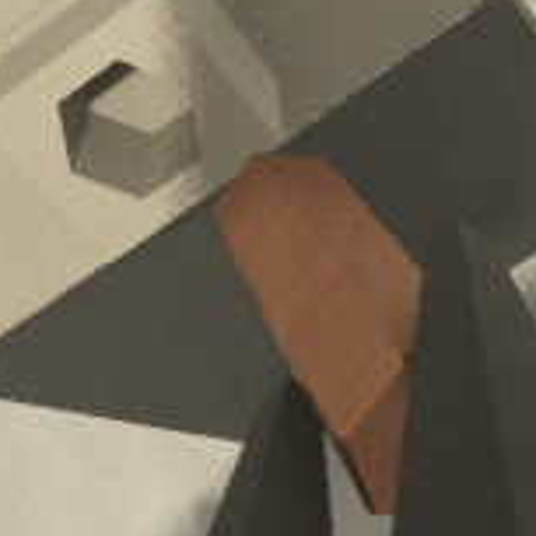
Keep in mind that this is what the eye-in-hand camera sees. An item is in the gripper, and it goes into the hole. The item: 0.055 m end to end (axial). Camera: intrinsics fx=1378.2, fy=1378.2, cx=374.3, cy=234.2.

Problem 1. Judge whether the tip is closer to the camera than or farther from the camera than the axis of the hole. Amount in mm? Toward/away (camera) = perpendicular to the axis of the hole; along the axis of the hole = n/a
Farther, 1.8 mm
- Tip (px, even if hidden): x=279, y=211
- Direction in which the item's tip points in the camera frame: [-0.28, -0.34, 0.90]
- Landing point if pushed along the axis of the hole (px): x=275, y=154
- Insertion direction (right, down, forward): [-0.09, -0.45, 0.89]
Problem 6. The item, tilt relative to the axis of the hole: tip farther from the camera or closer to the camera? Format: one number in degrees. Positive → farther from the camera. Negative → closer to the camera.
7
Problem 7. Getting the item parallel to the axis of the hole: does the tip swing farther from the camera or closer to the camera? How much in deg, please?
Closer, 7°
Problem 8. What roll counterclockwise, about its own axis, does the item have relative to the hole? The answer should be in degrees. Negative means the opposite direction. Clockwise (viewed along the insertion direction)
14
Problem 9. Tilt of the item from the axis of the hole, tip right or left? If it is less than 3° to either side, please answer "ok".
Left
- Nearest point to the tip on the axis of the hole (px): x=120, y=187
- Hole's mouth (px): x=130, y=131
